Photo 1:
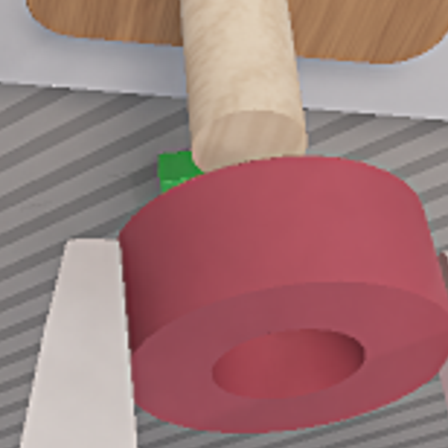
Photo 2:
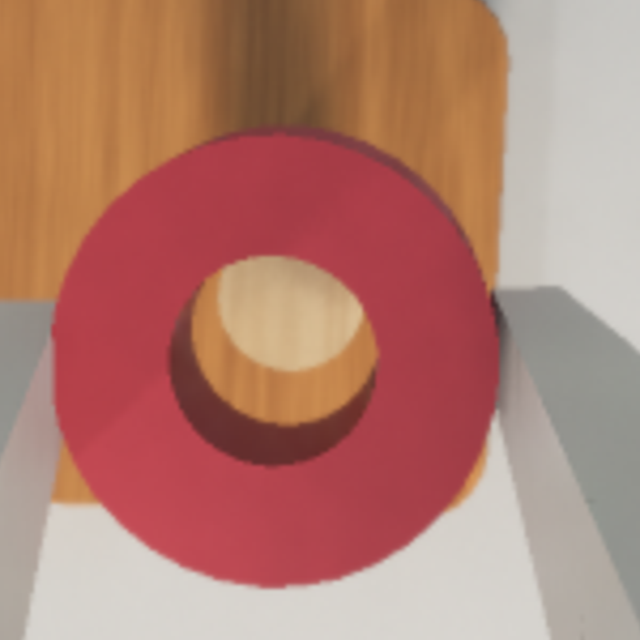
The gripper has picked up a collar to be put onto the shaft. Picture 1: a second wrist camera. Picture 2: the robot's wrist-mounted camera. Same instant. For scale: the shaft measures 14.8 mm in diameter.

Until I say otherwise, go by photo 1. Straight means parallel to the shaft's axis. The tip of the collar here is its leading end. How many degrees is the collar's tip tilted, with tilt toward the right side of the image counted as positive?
-4°

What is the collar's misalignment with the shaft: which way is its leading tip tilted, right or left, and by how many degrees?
Left, 4 degrees

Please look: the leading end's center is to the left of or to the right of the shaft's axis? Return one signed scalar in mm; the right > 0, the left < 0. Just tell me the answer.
0.6

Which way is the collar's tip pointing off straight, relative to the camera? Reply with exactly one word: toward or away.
toward

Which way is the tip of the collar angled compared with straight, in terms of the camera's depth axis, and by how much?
Toward the camera, 3°
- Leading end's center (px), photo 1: (265, 246)
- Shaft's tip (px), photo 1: (248, 147)
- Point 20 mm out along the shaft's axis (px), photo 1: (263, 276)
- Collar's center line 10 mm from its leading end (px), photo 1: (278, 317)
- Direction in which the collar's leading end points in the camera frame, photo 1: [-0.04, -0.84, 0.54]
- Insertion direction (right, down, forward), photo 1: [0.03, -0.82, 0.58]
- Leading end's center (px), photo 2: (286, 329)
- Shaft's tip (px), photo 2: (291, 297)
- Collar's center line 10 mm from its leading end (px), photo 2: (278, 348)
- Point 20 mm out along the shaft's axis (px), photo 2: (293, 338)
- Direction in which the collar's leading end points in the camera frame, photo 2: [0.06, 0.02, 1.00]
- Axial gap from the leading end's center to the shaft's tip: 15.6 mm
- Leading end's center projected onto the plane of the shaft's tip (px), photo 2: (285, 298)
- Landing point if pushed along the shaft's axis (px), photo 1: (253, 147)
